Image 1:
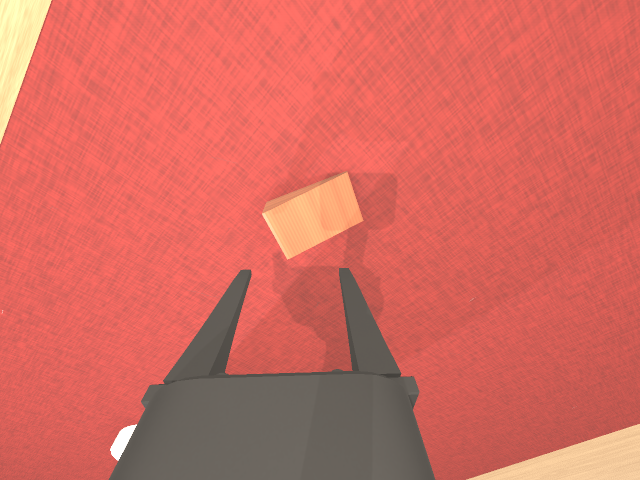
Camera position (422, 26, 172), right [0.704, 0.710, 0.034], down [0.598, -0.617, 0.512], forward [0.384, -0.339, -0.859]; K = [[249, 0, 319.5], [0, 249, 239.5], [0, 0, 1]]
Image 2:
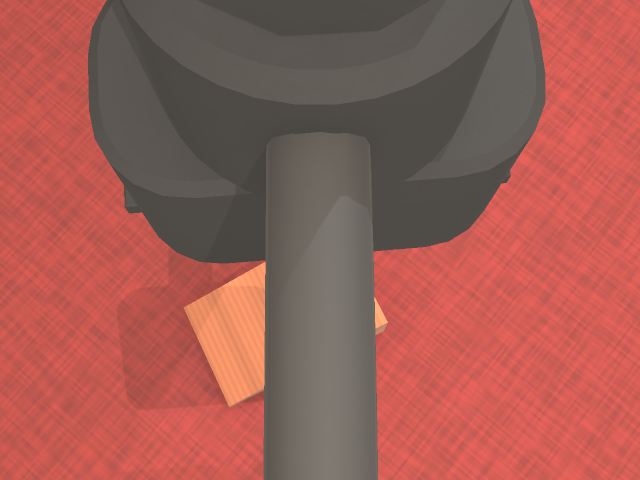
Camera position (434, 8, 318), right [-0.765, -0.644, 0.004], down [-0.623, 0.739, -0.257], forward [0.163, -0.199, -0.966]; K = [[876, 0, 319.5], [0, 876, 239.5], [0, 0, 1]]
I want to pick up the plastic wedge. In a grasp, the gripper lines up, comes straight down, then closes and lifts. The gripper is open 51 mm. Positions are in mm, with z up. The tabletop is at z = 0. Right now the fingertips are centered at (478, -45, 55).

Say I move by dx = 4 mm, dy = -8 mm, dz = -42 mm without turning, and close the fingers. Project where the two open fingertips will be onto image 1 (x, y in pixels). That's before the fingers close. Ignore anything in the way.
(260, 246) and (328, 245)

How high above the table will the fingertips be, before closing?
14 mm

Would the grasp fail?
Yes.

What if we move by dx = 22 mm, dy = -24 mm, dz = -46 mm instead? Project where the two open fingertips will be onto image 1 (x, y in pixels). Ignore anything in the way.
(267, 268) and (330, 267)

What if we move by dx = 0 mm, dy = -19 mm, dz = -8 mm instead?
(235, 281) and (316, 279)

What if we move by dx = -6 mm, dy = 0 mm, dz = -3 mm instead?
(243, 263) and (331, 261)

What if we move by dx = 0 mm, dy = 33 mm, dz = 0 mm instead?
(288, 236) and (383, 235)
